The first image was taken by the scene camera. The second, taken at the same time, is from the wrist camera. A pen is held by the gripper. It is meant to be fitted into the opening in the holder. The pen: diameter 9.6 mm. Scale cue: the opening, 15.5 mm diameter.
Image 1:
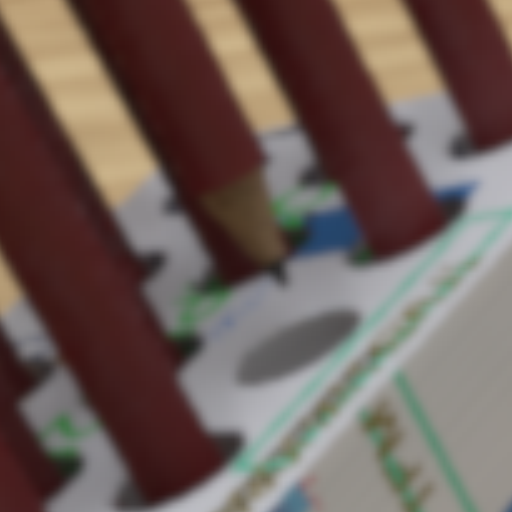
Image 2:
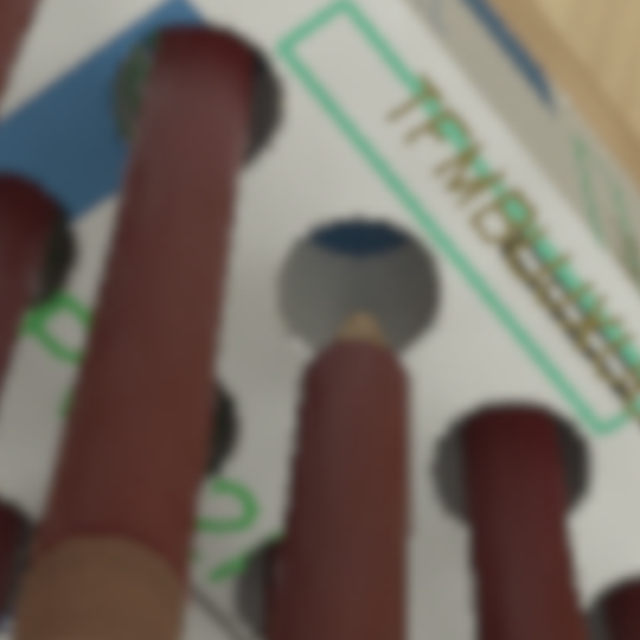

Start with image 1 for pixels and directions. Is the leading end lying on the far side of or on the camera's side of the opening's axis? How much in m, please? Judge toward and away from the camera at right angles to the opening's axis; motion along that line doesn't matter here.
0.0000 m
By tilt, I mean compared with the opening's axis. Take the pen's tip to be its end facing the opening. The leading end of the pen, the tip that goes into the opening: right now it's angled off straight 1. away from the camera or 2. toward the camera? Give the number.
2
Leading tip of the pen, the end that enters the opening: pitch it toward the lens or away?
Away
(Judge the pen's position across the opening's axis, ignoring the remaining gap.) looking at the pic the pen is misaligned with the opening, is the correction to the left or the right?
to the left
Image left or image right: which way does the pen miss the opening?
Image right
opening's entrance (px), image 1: (296, 344)
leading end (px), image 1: (285, 285)
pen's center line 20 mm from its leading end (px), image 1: (200, 123)
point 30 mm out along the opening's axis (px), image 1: (165, 106)
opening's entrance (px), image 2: (359, 293)
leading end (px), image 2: (361, 309)
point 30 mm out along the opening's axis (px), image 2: (358, 481)
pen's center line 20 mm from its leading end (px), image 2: (353, 429)
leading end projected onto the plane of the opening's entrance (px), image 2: (361, 274)
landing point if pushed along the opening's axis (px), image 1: (313, 336)
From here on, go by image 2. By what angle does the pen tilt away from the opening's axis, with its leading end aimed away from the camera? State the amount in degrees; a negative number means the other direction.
1
